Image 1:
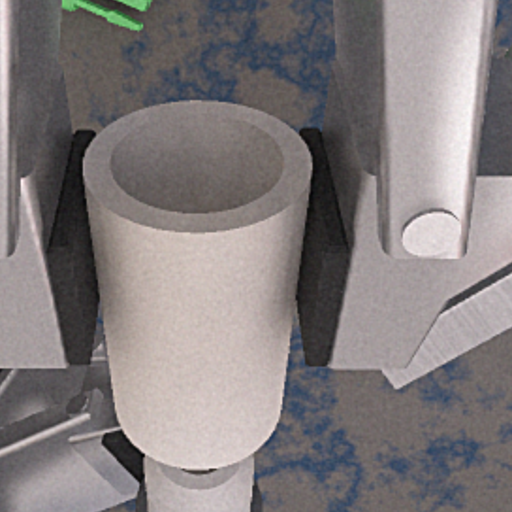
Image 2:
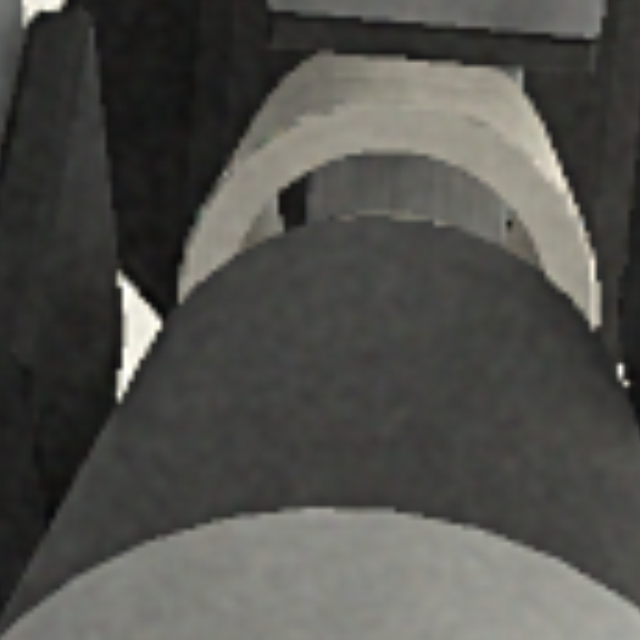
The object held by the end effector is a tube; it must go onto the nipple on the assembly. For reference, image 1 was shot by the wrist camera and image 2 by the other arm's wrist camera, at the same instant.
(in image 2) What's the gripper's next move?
It's lined up and straight, so slide it straight on.

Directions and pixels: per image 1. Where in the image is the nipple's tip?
(198, 449)

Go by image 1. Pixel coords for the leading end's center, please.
(197, 396)

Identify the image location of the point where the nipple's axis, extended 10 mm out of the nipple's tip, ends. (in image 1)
(198, 408)

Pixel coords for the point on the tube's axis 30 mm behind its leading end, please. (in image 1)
(197, 222)

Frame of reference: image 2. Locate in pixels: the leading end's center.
(386, 308)

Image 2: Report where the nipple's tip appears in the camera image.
(383, 370)

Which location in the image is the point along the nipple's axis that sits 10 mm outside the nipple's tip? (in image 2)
(387, 322)

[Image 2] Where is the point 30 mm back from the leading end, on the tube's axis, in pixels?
(394, 209)

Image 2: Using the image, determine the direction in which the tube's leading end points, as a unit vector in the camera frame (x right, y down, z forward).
[-0.07, 0.26, -0.96]

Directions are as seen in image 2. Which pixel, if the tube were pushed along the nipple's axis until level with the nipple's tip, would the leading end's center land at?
(381, 367)

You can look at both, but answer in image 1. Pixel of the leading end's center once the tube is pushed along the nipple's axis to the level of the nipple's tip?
(198, 448)
